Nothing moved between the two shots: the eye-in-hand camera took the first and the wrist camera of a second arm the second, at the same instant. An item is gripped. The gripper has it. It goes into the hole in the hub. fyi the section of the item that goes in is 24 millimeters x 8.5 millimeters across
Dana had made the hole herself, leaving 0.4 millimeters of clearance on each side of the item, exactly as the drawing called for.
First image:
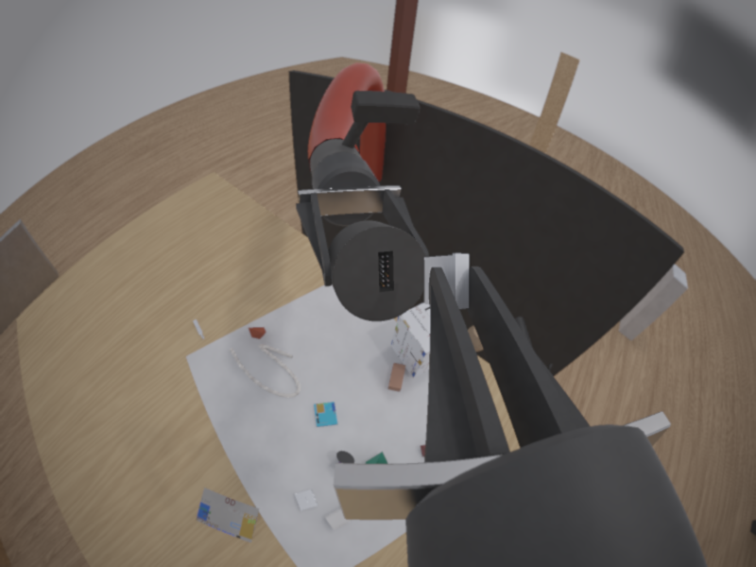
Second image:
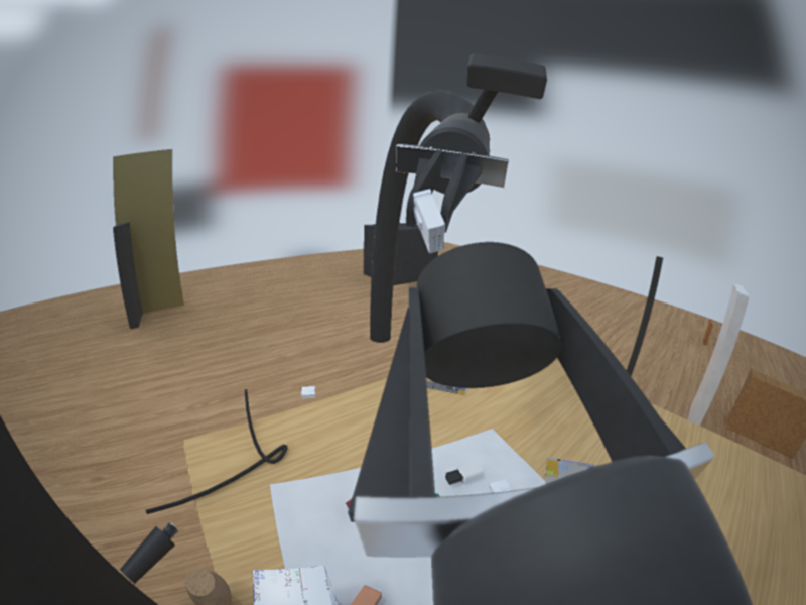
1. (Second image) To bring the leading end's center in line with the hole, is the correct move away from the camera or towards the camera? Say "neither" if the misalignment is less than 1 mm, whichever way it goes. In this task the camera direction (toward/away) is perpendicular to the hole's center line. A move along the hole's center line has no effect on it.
Away
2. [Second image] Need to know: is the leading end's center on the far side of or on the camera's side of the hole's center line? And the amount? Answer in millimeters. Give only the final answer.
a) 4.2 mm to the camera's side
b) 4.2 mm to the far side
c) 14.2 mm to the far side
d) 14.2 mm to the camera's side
a
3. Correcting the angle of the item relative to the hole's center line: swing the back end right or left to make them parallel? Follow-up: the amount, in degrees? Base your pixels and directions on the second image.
13° right
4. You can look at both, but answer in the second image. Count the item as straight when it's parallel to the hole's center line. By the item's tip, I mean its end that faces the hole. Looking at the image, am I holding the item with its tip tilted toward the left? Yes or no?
No
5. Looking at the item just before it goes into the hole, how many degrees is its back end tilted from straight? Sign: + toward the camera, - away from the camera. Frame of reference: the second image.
+17°
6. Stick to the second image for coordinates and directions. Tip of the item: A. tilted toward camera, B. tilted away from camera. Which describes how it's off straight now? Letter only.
B
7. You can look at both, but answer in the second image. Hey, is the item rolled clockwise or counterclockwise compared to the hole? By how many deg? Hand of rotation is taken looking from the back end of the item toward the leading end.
8° clockwise
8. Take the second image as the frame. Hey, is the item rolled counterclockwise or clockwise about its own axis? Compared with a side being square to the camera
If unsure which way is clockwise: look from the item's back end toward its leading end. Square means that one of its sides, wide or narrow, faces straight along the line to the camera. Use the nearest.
Counterclockwise
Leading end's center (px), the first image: [430, 280]
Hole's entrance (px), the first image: [386, 271]
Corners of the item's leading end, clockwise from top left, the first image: [424, 257], [436, 258], [436, 303], [424, 304]
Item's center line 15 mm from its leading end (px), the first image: [450, 281]
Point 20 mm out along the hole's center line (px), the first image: [396, 281]
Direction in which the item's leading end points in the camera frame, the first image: [-0.50, -0.02, 0.87]
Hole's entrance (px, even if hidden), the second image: [474, 284]
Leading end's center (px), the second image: [436, 240]
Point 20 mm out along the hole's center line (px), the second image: [469, 253]
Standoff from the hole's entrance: 28.4 mm
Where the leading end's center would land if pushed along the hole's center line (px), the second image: [441, 282]
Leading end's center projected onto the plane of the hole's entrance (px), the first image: [411, 268]
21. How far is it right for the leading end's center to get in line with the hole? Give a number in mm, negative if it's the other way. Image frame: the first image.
-15.9
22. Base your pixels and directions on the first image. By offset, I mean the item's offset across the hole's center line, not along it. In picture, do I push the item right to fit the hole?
No
